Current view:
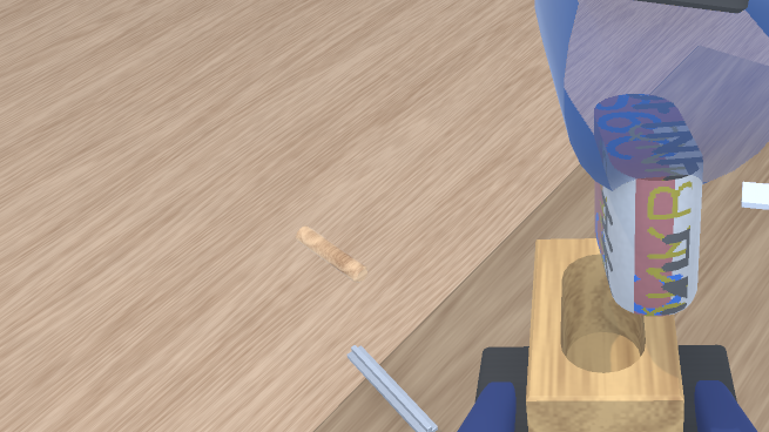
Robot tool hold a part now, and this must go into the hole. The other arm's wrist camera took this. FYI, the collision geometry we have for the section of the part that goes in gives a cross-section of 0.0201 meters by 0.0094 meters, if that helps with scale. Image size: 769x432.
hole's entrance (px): [602, 309]
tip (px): [643, 263]
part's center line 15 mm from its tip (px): [645, 146]
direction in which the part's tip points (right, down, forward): [0.04, 0.90, 0.43]
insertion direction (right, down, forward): [0.06, 0.86, 0.51]
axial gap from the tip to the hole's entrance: 8.8 mm
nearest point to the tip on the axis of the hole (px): [600, 251]
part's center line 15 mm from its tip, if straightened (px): [643, 153]
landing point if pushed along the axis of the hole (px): [643, 321]

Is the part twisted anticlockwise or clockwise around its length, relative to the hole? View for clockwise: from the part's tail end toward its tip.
anticlockwise

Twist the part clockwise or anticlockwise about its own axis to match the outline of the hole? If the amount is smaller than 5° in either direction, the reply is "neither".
clockwise

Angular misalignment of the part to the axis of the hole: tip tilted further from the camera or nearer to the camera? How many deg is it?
5° nearer

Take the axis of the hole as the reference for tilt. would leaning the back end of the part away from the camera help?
no

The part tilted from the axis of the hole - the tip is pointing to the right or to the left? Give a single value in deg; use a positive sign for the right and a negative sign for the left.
-1

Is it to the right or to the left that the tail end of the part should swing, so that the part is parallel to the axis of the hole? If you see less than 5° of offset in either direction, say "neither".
neither
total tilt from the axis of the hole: 5°
